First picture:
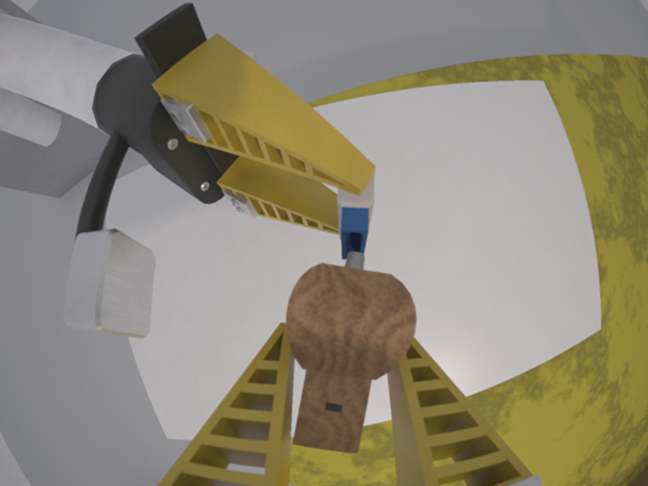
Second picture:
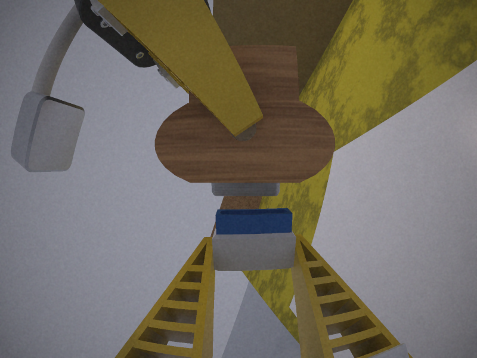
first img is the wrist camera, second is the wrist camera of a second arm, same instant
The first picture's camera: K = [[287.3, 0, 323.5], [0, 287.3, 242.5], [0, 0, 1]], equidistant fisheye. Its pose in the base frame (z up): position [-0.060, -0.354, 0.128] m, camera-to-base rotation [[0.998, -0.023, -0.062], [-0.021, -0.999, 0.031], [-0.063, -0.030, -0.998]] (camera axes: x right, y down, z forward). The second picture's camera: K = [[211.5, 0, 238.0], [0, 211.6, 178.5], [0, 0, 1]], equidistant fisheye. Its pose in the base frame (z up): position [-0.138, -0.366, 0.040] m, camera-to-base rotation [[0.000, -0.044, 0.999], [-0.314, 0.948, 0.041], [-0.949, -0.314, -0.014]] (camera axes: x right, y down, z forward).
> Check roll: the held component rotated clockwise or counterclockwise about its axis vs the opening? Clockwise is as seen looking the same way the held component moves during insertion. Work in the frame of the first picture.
clockwise
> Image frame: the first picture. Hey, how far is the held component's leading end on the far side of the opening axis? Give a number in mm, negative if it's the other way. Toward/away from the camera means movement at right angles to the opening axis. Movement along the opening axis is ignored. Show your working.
The first picture: tip at (352,264), opening at (353,247)
The second picture: tip at (245,194), opening at (253,211)
Let g be the gap along the axis, d the offset away from the first picture's camera, and s the offset to the right in the first picture
s ≈ 0.1 mm
In the first picture it looks 5.5 mm out along the axis: 0.94 g + 0.34 d = 5.5
In the second picture it looks -3.1 mm across the axis (right is positive): 1.0 d - 0.09 s = -3.1
Solving: g = 7.0 mm, d = -3.1 mm
So: -3.1
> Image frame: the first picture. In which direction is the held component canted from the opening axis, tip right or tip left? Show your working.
Tip at (352,264)
50 mm back along its center line: (326,418)
If it were straight, that would be at (341,420)
The difference has a component of 15.5 px left
At about 3.3 px/mm, that's 15.5 / 3.3 = 4.7 mm
Its tail end leans asin(4.7 / 50) = 5° that way, so its tip points right
So: right
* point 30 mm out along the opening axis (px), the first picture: (348,335)
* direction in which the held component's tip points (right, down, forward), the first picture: [0.17, -0.92, 0.34]
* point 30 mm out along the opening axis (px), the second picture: (253,133)
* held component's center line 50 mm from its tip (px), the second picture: (243,62)
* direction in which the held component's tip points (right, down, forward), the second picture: [0.02, 0.98, 0.21]
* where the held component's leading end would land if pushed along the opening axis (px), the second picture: (245,211)
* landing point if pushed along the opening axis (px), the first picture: (353,243)
